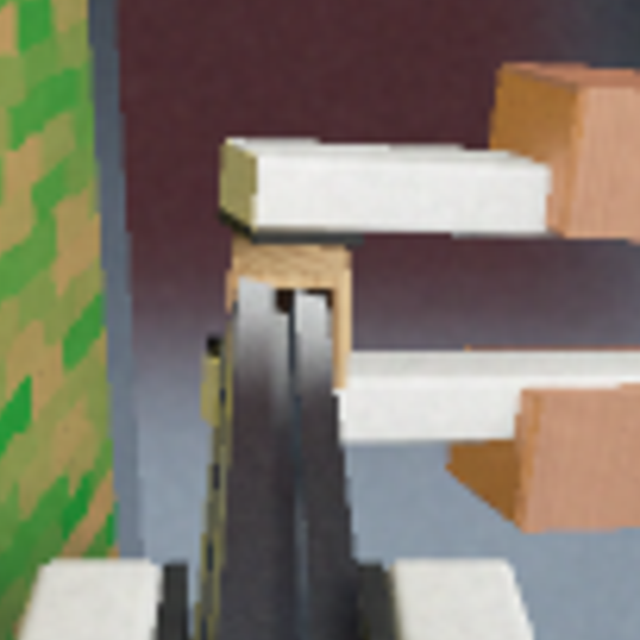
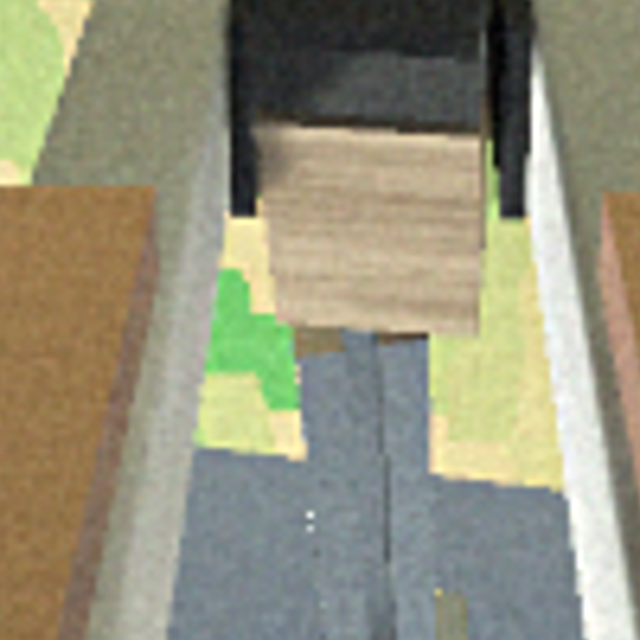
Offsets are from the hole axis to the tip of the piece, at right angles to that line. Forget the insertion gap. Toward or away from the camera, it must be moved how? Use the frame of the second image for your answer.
Toward the camera
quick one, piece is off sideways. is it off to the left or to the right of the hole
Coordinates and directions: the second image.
to the left
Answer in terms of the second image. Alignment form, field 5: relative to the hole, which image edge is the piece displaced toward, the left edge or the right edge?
Left edge
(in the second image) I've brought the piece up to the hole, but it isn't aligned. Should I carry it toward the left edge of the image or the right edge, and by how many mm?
The right edge, 2.7 mm
